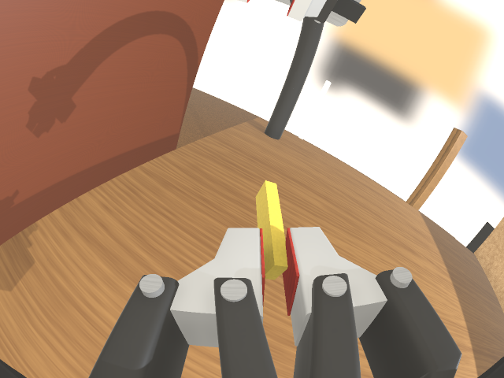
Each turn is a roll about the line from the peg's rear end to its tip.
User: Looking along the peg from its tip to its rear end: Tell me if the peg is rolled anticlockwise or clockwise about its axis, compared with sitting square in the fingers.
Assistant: Anticlockwise
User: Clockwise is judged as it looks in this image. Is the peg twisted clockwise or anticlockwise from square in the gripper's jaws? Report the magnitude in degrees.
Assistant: Clockwise, 22°
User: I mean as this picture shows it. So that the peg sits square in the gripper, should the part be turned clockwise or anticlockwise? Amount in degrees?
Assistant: Anticlockwise, 22°
